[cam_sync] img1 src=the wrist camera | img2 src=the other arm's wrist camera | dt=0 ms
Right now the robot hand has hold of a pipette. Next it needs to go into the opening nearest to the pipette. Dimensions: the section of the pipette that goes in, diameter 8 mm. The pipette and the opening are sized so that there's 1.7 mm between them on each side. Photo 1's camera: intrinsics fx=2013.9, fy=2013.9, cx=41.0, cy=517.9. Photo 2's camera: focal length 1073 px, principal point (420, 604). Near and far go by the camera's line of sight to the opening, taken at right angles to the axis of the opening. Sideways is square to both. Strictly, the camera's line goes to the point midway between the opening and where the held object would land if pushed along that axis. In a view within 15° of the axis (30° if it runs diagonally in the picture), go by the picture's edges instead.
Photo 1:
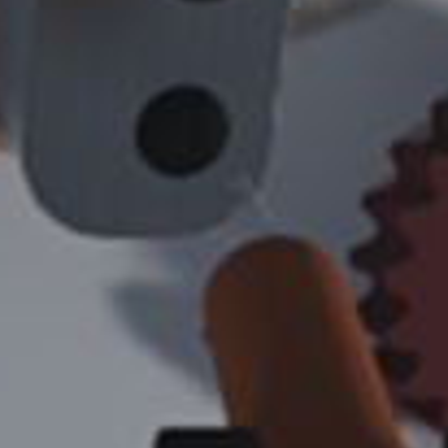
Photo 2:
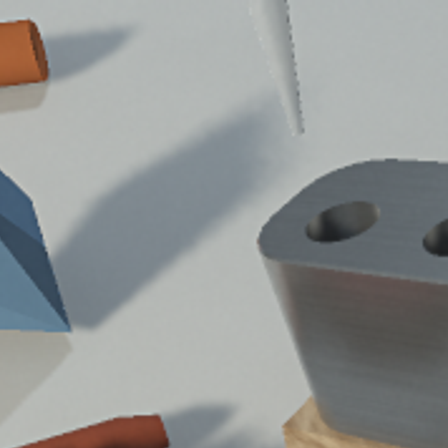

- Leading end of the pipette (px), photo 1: (238, 179)
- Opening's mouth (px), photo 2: (342, 221)
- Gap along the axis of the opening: 14.8 mm
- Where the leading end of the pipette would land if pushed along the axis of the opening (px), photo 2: (329, 233)
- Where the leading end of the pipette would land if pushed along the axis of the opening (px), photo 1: (210, 132)
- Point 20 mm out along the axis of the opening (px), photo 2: (301, 82)
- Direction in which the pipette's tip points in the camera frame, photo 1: [-0.03, -0.52, 0.85]
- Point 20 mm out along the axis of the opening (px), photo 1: (219, 197)
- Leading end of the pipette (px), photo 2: (298, 133)
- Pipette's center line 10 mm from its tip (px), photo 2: (279, 53)
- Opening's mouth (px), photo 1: (182, 131)
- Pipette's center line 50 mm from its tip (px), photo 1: (300, 391)

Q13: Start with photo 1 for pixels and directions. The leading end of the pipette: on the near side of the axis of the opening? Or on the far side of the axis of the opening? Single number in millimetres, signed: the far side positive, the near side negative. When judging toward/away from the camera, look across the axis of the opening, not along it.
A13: 1.9
